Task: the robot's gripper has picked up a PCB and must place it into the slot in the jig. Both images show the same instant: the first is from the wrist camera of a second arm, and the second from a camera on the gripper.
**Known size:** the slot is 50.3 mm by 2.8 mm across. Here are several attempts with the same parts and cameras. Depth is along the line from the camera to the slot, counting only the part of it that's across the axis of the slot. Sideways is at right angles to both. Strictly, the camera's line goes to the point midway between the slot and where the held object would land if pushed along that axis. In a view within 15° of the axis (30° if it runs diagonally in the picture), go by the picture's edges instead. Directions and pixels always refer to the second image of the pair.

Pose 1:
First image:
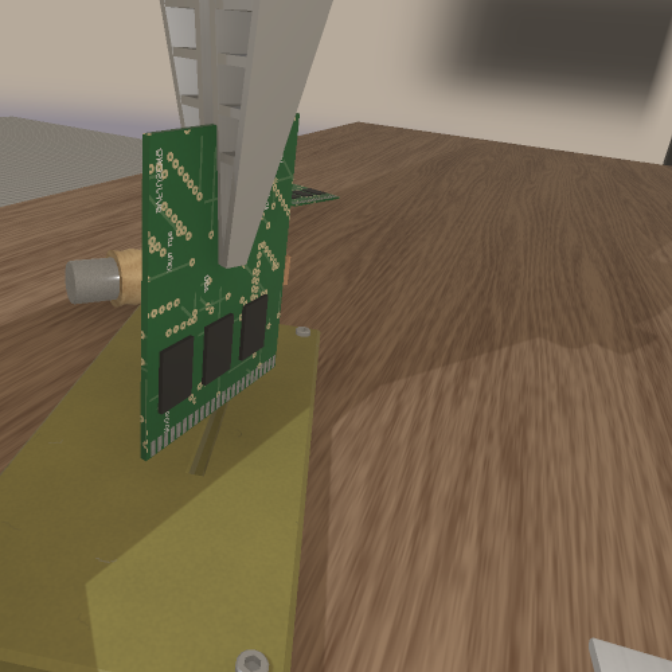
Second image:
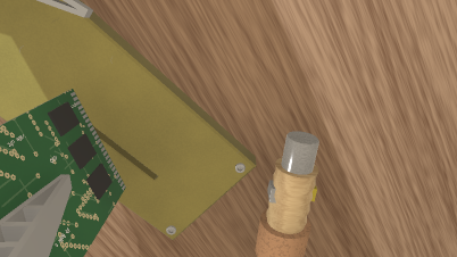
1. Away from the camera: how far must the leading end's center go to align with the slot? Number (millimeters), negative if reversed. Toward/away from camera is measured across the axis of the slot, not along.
0
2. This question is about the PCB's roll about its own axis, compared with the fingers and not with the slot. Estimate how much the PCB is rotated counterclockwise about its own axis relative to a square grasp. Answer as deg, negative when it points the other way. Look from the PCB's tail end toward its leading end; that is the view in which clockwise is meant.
19
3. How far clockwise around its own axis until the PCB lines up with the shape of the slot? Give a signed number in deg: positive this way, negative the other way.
-26
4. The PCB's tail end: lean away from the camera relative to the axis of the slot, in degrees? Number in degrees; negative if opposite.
-1
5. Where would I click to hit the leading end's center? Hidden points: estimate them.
[99, 141]
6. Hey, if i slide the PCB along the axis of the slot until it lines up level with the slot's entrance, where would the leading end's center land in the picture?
[102, 137]

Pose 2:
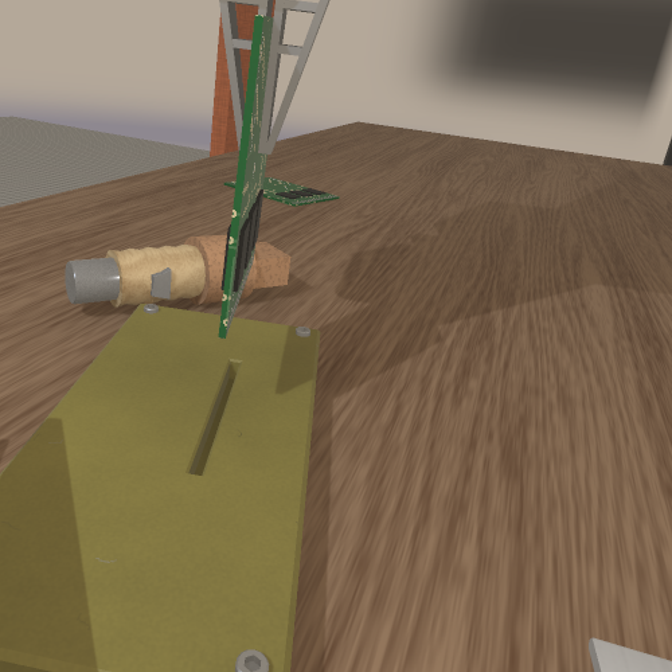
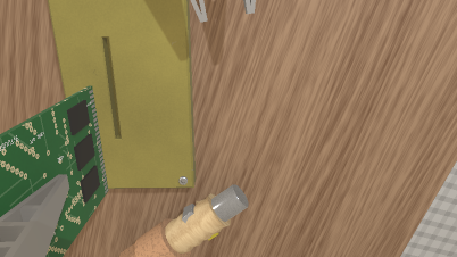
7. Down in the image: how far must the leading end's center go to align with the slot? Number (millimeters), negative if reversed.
-16
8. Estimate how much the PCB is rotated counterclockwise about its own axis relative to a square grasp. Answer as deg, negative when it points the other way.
0
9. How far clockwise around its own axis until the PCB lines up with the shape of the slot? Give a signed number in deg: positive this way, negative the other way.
1
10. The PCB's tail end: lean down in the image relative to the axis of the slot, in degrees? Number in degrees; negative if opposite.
-2
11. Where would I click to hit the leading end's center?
[99, 141]
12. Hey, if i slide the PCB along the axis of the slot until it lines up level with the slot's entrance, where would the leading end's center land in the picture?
[115, 122]

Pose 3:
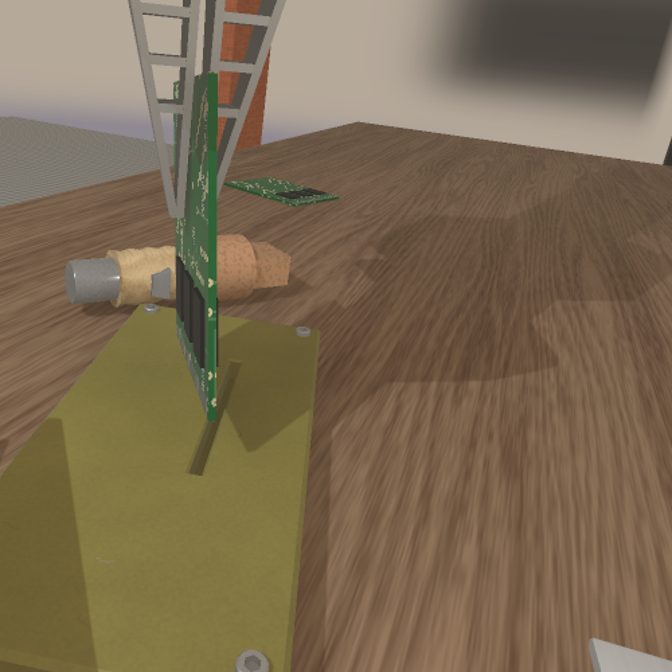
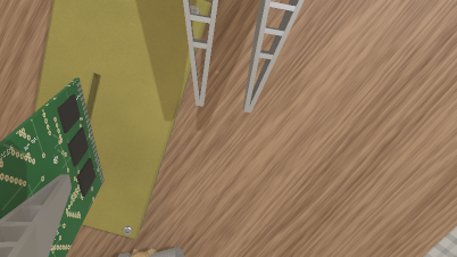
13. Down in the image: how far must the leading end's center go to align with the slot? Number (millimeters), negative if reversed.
1
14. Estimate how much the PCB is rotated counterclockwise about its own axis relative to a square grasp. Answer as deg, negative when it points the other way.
1
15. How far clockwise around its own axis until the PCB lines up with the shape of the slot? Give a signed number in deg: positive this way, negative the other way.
22
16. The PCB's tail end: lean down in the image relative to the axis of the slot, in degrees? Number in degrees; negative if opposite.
6
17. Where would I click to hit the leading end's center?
[90, 132]
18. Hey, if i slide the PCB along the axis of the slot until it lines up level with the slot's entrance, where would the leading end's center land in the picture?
[100, 124]

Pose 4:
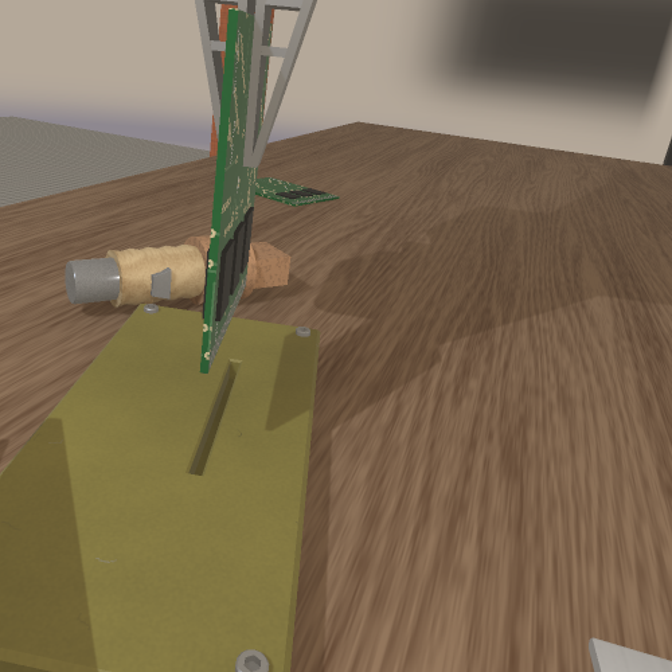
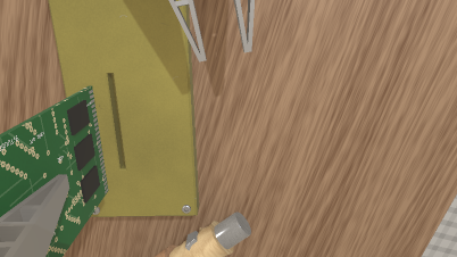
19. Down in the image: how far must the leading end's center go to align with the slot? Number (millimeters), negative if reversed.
0
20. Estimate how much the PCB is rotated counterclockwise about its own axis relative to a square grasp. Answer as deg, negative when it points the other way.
0
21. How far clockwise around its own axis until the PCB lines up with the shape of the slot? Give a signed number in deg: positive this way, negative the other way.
0
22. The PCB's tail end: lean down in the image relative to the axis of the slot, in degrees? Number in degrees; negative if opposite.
0
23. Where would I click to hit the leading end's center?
[99, 141]
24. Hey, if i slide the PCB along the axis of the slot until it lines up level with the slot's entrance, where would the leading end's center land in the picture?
[116, 123]

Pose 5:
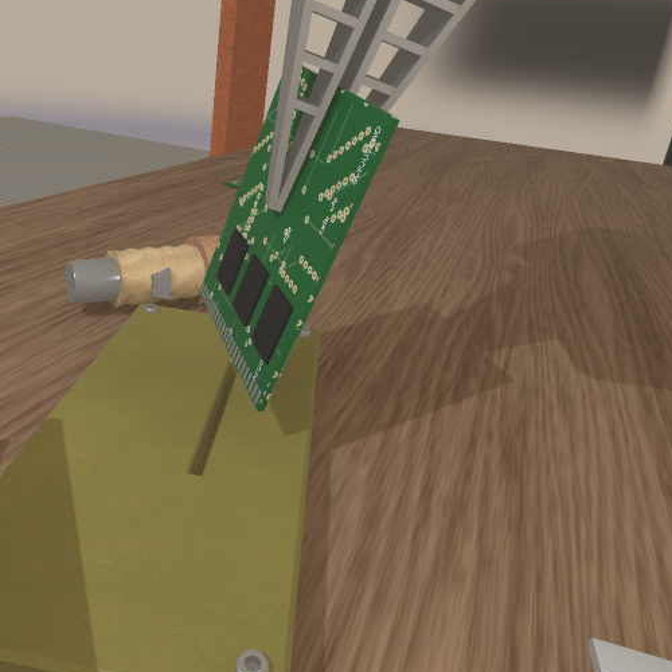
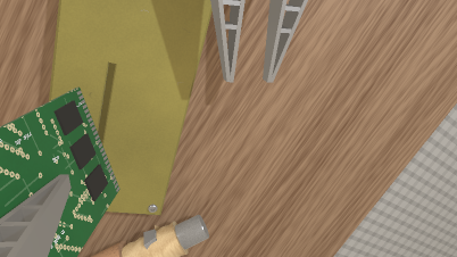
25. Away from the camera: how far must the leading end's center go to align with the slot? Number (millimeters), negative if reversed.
-6
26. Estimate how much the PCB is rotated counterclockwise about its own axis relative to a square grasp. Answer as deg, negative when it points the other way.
12
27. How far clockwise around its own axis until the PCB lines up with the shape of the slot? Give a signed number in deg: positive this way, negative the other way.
29
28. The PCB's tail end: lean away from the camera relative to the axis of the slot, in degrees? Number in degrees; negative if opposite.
0
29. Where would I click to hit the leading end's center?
[99, 141]
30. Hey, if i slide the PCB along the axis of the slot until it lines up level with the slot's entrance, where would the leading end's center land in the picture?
[102, 127]

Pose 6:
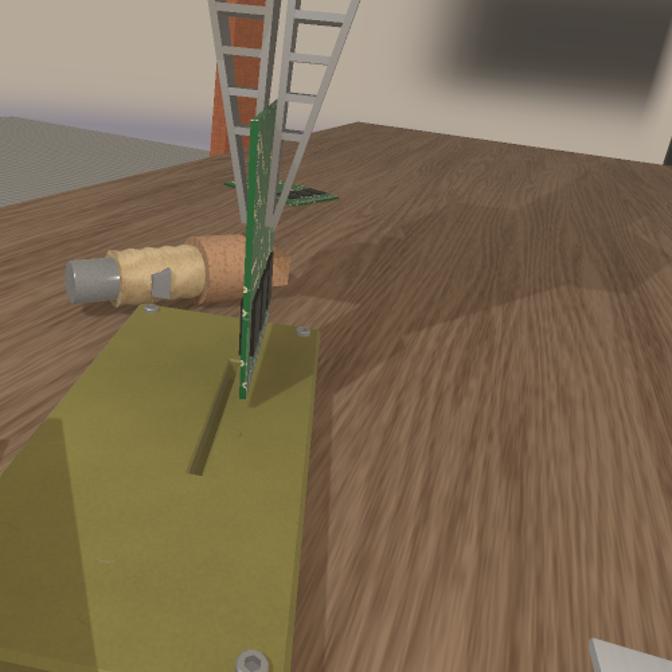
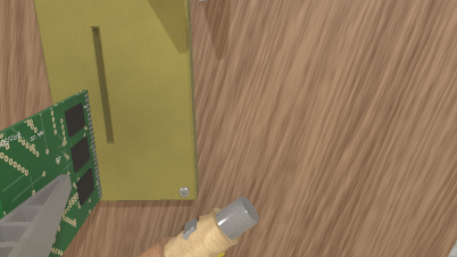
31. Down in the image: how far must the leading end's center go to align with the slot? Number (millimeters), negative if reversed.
-24
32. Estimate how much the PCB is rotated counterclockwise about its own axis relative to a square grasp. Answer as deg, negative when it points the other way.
0
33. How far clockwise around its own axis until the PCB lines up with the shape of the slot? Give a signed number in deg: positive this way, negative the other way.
0
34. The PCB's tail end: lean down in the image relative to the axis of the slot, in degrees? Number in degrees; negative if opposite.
-1
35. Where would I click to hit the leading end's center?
[93, 145]
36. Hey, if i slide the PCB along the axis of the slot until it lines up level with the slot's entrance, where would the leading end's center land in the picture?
[97, 141]
